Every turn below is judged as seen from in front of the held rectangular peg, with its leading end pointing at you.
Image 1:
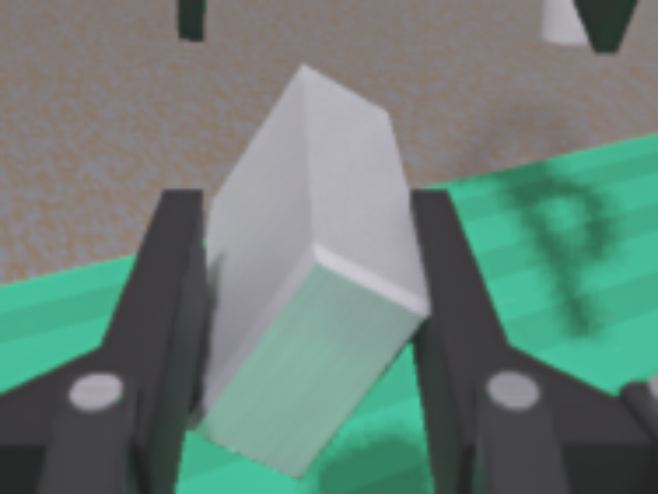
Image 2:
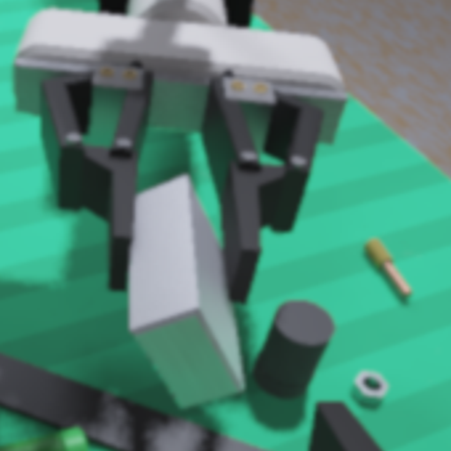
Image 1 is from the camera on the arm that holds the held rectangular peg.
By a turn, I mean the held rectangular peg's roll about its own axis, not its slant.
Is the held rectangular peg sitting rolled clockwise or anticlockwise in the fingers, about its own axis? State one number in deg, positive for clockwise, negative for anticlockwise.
-31.5

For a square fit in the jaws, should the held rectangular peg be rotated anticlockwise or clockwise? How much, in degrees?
Clockwise, 31.5°

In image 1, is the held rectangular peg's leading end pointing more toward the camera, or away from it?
Away
